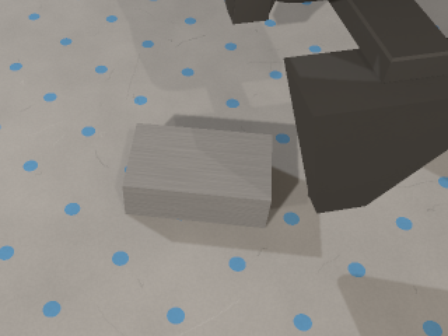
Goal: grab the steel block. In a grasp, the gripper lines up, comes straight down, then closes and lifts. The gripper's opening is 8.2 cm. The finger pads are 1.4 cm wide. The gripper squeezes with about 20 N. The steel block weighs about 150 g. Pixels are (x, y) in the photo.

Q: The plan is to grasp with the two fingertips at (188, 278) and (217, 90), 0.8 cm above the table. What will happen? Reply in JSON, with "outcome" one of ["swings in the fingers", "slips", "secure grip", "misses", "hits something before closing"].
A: {"outcome": "secure grip"}
